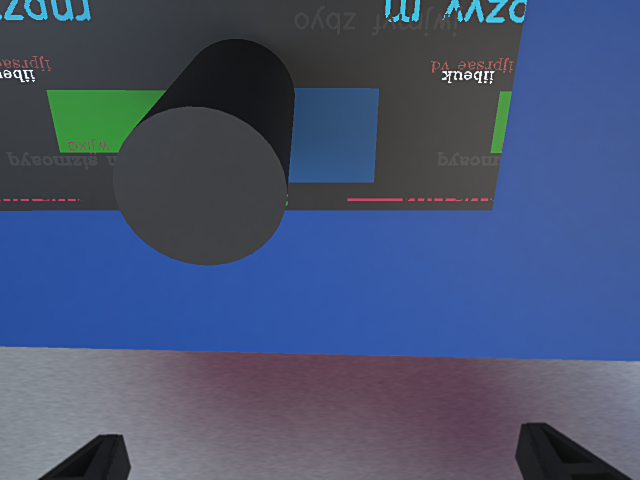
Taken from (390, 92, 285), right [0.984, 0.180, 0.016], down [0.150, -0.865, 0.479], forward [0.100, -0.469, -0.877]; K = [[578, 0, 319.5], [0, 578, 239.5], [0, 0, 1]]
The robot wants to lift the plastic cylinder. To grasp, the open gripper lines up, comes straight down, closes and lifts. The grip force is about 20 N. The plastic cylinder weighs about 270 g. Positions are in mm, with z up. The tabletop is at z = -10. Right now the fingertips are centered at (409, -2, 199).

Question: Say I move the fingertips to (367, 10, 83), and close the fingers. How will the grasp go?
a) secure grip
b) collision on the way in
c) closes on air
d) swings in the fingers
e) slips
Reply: a
